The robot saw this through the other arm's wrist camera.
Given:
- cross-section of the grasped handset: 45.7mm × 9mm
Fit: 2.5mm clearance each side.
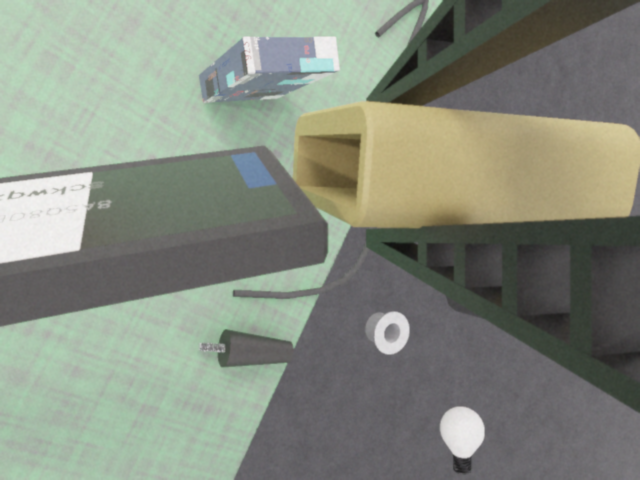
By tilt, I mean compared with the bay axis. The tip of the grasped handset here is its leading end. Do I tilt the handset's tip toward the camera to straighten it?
Yes.

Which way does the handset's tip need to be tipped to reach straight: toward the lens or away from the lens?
Toward the lens, by 1.8°.

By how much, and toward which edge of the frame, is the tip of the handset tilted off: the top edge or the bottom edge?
10.2° toward the top edge

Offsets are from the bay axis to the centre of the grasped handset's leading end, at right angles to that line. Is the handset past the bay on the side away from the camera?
No

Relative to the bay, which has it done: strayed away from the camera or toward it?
toward

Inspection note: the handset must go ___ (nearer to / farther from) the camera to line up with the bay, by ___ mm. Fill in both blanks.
Farther from, 3.3 mm

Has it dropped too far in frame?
Yes

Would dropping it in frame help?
No

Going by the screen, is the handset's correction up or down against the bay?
The correction is up on the screen.
